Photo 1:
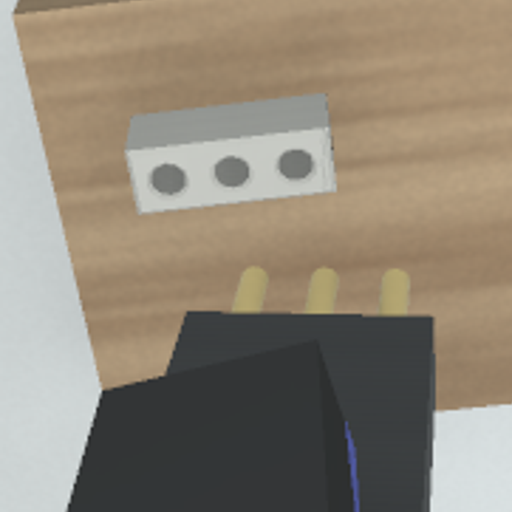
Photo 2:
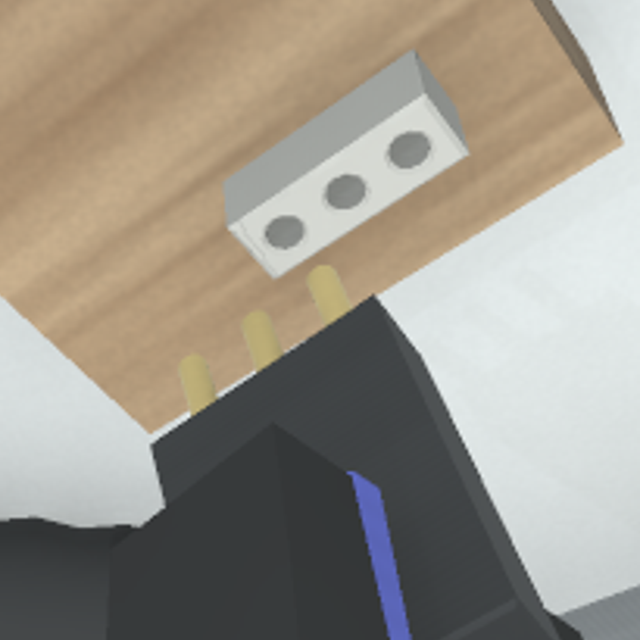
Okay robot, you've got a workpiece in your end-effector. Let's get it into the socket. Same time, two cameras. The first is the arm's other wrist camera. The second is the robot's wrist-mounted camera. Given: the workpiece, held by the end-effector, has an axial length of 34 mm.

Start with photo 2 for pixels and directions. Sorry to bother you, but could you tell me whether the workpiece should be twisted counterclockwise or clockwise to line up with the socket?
Counterclockwise
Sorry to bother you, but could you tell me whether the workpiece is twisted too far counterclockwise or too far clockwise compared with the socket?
Clockwise
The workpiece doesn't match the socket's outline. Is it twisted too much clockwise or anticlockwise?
clockwise
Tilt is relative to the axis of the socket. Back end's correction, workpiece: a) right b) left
b
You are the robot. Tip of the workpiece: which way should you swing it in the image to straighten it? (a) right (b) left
a
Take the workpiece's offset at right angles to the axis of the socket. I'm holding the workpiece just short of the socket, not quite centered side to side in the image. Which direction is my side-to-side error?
Leftward.
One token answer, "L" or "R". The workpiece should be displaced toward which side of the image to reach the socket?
R
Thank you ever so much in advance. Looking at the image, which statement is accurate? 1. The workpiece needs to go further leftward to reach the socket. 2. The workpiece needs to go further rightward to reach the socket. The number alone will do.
2
